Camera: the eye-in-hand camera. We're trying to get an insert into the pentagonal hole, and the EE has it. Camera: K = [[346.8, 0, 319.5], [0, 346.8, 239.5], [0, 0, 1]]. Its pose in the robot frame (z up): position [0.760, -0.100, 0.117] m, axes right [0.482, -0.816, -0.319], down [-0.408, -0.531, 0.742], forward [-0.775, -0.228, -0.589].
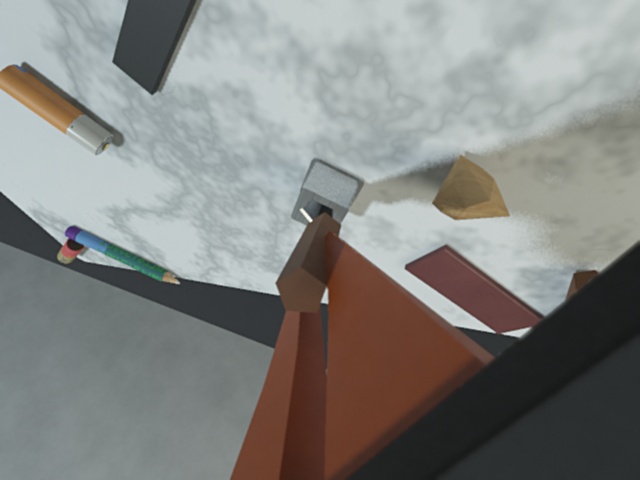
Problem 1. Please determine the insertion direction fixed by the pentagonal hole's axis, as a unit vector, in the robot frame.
[0.00, 0.00, -1.00]
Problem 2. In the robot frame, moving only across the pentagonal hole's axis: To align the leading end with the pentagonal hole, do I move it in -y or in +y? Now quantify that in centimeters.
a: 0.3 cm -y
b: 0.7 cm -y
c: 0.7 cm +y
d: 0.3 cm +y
d
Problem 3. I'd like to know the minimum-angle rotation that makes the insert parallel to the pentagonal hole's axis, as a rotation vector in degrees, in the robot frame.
[8, -32, 0]
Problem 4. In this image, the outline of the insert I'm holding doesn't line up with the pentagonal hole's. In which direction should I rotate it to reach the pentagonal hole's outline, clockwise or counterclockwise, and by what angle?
Counterclockwise, 11°.
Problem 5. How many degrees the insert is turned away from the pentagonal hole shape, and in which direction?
11° clockwise
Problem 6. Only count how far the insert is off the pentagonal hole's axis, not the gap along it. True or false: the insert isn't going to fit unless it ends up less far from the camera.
False
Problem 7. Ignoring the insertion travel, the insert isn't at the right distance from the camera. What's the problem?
It's too close to the camera.
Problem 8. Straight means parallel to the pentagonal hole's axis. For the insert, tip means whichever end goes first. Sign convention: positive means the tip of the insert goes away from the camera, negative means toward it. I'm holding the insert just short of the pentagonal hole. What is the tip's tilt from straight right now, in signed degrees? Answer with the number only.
33
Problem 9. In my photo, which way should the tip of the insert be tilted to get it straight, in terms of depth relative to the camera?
Toward the camera
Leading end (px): (324, 229)
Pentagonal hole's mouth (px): (318, 213)
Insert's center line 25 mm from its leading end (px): (316, 252)
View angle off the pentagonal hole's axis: 50°
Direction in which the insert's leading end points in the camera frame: [0.13, -0.34, 0.93]
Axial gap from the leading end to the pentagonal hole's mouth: 1.2 cm
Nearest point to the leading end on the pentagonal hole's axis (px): (309, 233)
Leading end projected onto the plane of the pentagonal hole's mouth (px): (333, 209)
